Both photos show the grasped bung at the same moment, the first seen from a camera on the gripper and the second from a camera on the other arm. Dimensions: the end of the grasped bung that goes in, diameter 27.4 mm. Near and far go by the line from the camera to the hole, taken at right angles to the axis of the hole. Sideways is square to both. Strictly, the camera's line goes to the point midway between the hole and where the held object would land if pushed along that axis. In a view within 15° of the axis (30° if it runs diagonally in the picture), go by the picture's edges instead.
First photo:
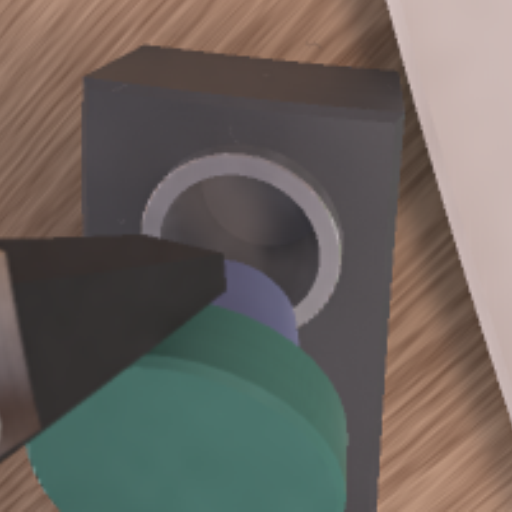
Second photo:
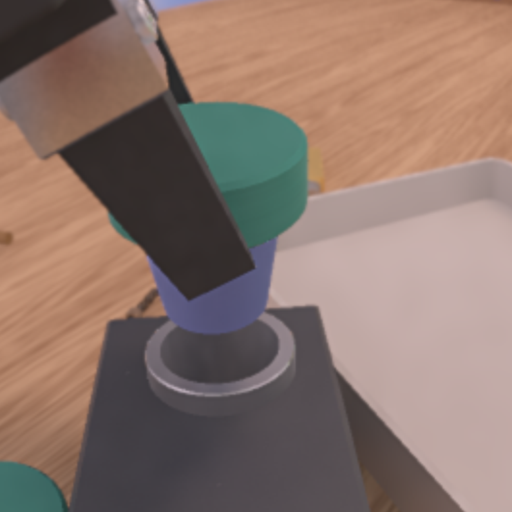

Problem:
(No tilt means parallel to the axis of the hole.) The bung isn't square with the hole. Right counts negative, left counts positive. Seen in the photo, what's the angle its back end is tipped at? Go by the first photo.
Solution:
-2°
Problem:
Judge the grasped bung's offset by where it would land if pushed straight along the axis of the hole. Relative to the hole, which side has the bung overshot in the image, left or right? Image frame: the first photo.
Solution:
Right
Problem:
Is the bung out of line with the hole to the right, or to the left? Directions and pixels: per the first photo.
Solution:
right
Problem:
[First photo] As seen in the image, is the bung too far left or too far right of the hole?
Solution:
Too far right
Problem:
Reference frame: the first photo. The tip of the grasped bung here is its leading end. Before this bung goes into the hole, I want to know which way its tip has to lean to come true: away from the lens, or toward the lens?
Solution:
Away from the lens
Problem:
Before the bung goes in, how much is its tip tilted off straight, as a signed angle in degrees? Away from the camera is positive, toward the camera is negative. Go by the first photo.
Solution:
-6°
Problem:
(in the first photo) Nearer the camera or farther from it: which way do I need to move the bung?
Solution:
Nearer the camera.
